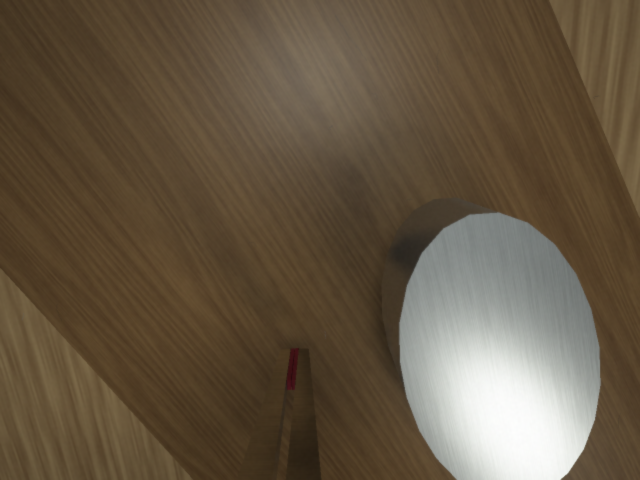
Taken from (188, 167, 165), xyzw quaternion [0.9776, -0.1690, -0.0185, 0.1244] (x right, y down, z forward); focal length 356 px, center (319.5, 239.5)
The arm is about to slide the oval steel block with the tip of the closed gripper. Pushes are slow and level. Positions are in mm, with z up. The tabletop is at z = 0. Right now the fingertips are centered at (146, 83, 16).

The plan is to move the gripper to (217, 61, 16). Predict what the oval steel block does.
It slides along with almost no turn.
